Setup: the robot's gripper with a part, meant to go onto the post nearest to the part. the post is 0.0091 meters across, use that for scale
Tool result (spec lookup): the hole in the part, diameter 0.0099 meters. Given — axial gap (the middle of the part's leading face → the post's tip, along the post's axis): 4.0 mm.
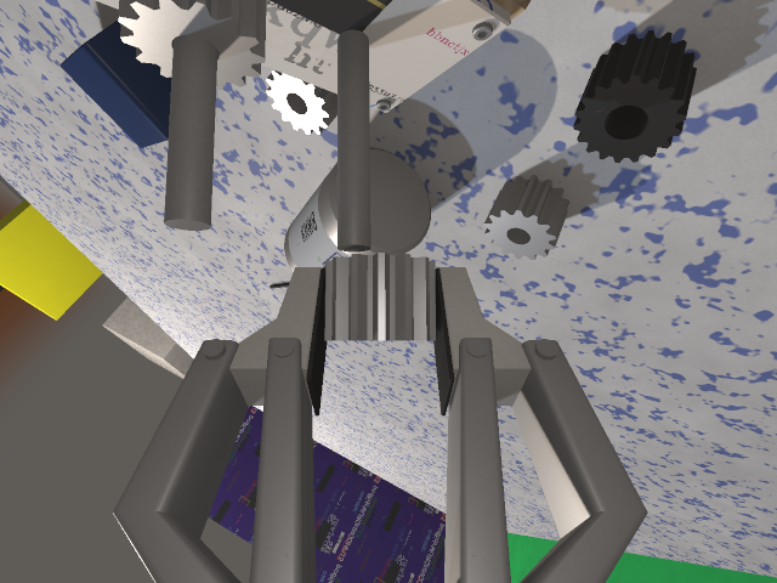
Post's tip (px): (354, 248)
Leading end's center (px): (380, 263)
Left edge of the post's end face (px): (337, 248)
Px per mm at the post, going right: 3.7
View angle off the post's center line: 78 degrees
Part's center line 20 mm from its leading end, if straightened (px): (381, 337)
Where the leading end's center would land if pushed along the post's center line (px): (380, 249)
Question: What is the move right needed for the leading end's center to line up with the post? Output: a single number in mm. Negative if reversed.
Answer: -7.1
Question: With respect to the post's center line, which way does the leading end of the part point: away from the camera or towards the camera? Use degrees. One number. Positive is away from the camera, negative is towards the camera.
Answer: 0
